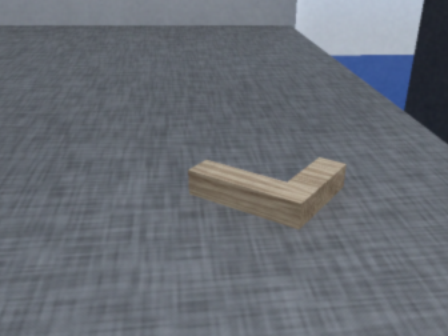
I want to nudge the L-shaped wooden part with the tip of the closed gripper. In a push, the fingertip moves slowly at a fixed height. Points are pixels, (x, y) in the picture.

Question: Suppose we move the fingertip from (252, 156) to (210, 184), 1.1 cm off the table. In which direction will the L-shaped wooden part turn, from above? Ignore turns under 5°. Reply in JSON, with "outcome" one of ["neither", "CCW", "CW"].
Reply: {"outcome": "CCW"}
